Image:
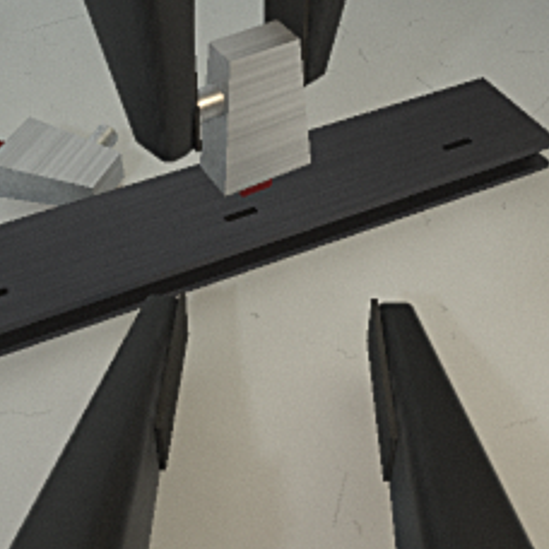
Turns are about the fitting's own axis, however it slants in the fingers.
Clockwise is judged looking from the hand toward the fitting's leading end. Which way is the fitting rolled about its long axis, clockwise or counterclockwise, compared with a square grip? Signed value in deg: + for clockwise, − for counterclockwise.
+13
